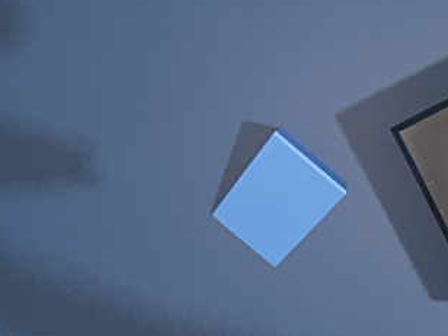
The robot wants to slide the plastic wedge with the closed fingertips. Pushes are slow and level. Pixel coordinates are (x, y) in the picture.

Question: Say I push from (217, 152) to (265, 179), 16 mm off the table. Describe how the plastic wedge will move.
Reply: It slides along with almost no turn.
